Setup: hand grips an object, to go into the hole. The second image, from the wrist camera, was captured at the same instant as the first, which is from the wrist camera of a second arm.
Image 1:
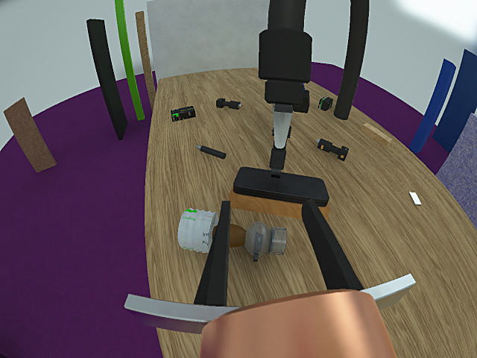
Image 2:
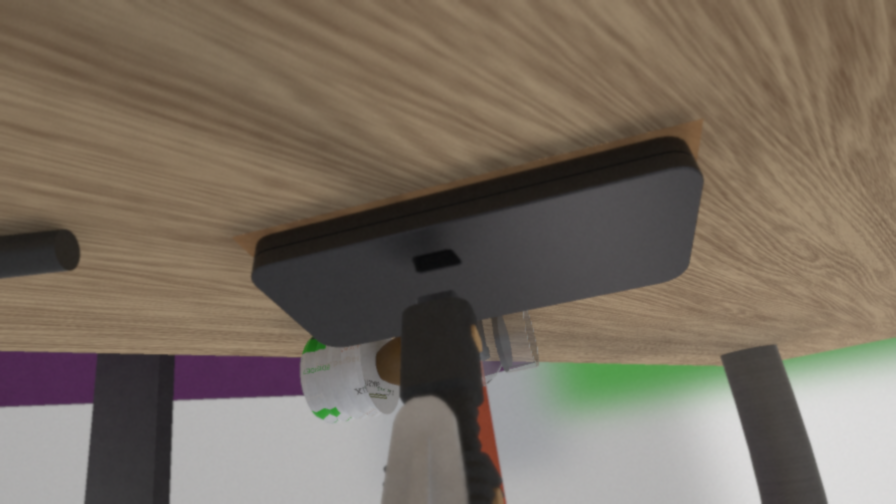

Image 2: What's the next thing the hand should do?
Tilt the object's rear end 2° to the right and 9° further from the camera, pivoting on its leading end. Move the object 0.56 cm nearer to the camera. Then push it straight in.
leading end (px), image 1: [275, 171]
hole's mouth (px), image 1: [275, 176]
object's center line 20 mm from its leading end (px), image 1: [278, 156]
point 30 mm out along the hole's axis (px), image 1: [279, 156]
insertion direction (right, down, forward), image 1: [-0.06, 0.86, 0.51]
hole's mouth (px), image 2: [435, 261]
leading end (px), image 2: [439, 301]
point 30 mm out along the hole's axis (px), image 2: [443, 362]
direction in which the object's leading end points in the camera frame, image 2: [-0.04, -0.71, 0.70]
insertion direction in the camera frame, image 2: [-0.08, -0.81, 0.58]
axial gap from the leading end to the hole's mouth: 0.98 cm
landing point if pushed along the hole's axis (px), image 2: [436, 272]
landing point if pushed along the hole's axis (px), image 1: [274, 178]
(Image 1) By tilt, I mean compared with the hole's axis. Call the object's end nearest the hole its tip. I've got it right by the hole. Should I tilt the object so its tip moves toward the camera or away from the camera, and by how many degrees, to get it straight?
Tip away from the camera, 9°
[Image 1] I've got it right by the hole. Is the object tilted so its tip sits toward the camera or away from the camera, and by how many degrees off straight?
Tip toward the camera, 9°
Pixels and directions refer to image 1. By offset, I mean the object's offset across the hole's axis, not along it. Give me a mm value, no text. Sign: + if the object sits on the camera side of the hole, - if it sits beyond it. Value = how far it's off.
5.5
